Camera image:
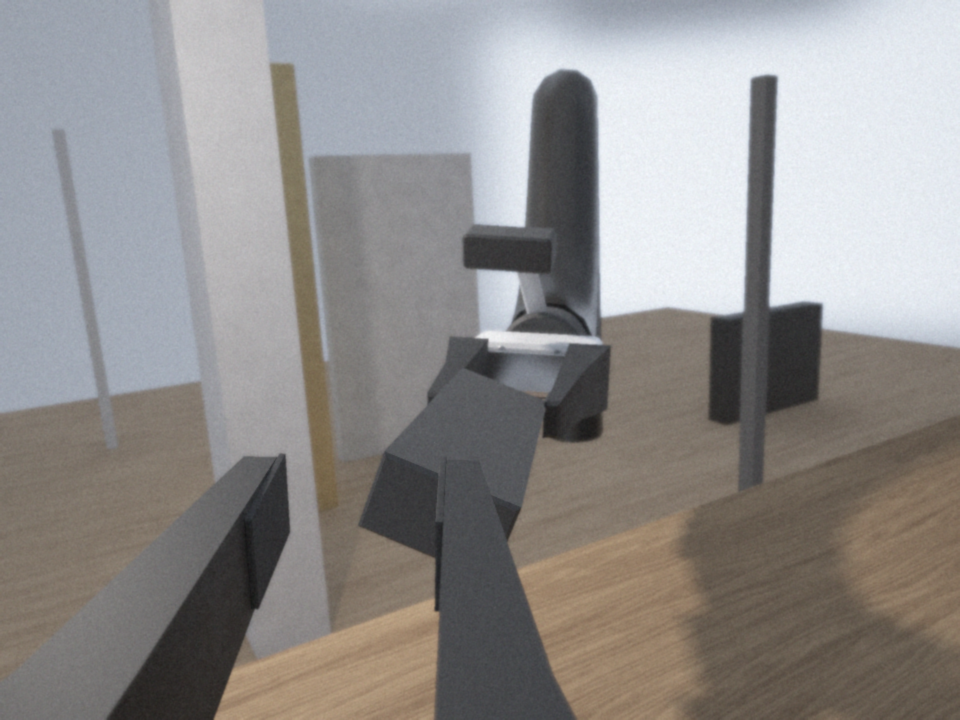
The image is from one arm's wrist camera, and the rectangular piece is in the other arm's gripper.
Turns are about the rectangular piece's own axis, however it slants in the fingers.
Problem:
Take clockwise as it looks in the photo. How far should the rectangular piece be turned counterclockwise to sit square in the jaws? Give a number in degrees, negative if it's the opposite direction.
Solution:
19
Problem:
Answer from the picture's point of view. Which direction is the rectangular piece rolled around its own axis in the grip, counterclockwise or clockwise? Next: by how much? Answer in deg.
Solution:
19° clockwise
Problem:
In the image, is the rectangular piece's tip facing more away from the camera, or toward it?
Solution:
toward
